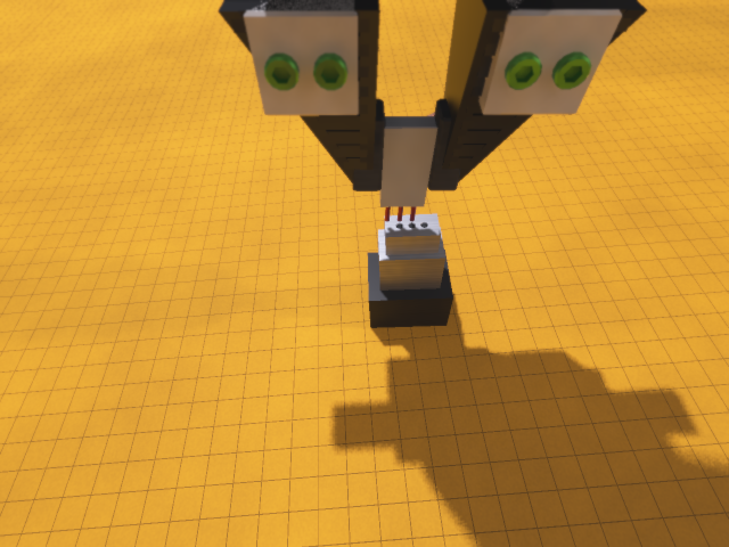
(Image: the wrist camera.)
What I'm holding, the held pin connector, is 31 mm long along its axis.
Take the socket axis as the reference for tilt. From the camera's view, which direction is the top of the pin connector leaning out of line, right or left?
Right
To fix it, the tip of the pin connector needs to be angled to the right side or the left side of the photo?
It needs to be angled to the right side.
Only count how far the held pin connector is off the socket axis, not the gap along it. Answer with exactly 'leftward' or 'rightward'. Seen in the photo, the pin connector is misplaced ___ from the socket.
leftward
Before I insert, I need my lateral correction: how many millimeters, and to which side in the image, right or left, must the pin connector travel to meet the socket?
3.6 mm, right
